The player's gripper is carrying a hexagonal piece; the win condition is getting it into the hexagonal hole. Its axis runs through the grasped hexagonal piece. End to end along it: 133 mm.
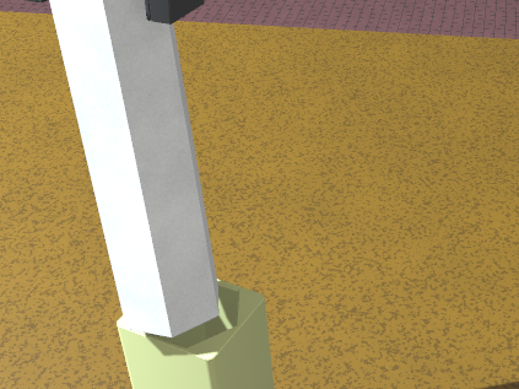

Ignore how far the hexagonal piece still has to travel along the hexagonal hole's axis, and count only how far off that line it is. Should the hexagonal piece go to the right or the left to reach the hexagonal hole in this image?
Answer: The right
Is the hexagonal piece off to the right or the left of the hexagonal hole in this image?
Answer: The left
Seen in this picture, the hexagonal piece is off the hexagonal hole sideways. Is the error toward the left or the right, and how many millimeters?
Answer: Toward the left, 6.6 mm
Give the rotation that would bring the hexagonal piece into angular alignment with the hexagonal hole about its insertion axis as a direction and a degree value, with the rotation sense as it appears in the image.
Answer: clockwise 5.7 deg
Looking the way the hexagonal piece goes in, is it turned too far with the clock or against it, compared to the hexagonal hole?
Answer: Against it
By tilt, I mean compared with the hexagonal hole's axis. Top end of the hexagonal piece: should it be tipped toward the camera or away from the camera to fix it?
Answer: toward
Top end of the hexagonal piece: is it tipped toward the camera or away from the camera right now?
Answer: away
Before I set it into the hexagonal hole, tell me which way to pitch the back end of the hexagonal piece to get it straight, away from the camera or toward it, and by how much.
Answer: Toward the camera by 8.8°
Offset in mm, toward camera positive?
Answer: 4.0 mm
